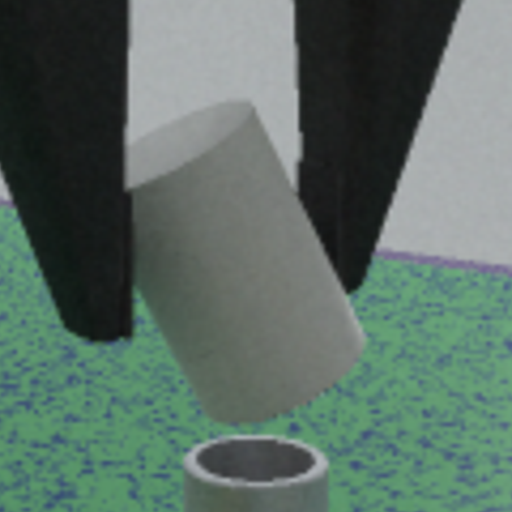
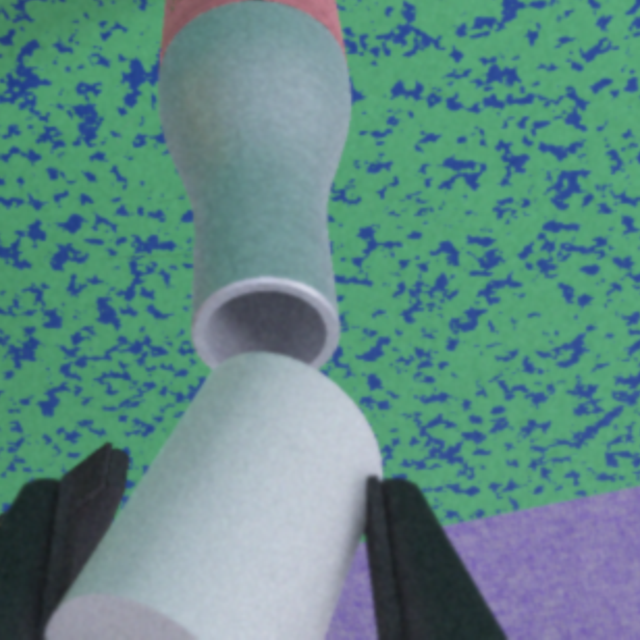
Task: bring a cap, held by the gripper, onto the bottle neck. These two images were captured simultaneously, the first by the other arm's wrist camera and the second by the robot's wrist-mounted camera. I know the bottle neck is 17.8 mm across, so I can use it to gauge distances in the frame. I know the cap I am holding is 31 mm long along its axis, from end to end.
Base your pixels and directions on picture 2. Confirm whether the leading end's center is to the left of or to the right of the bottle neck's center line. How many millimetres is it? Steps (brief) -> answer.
Leading end at [288, 439], bottle neck at [265, 335]
Gap along the axis ≈ 11.3 mm
Pushed straight on, it lands at [282, 350]
Its miss has a component of 15.8 px to the right
Scale that way ≈ 8.39 px/mm
Offset = 15.8 / 8.39 = 1.9 mm
=> 1.9 mm right

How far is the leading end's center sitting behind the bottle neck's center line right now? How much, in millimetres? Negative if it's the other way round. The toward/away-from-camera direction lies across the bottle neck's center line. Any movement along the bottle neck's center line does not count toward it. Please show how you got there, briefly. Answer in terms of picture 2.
Picture 2: leading end at [288, 439], bottle neck at [265, 335]
Picture 1: leading end at [283, 372], bottle neck at [255, 459]
Let g be the gap along the axis, d the offset away from picture 2's camera, and s the offset to the right in picture 2
s ≈ 1.9 mm
In picture 2 it looks 10.3 mm out along the axis: 0.76 g + 0.65 d - 0.01 s = 10.3
In picture 1 it looks 10.3 mm out along the axis: 0.93 g - 0.26 d + 0.25 s = 10.3
Solving: g = 11.3 mm, d = 2.7 mm
=> 2.7

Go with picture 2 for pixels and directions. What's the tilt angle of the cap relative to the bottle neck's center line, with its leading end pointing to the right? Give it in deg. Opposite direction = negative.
24

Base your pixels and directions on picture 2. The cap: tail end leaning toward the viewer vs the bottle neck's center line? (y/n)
yes

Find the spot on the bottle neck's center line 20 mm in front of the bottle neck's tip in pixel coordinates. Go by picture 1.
[257, 301]

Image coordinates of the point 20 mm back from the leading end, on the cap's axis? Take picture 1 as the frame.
[210, 231]

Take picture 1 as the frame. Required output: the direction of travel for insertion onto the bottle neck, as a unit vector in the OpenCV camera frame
[0.01, 0.97, 0.24]

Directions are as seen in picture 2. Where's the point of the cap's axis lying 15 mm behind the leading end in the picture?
[231, 550]

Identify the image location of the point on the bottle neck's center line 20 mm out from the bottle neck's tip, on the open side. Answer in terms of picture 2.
[273, 502]

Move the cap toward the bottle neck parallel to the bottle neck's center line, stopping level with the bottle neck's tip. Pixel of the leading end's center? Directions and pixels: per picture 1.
[281, 461]
